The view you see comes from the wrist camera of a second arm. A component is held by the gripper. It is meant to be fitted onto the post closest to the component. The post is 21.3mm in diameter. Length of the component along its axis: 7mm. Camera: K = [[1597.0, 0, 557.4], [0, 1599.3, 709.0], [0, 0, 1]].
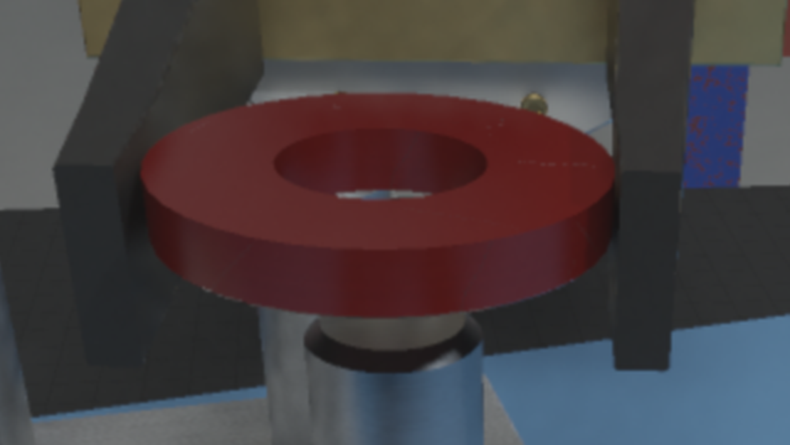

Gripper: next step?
It's lined up and straight, so push it straight on.
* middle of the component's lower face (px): x=383, y=226
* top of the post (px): x=392, y=319
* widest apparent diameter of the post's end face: 146 px
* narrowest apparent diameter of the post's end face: 59 px
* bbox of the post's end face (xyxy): [319, 290, 464, 349]
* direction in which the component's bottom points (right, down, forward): [-0.03, 0.80, 0.60]
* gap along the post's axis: 11.2 mm
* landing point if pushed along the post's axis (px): x=388, y=319
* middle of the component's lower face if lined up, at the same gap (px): x=387, y=226
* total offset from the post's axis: 0.5 mm
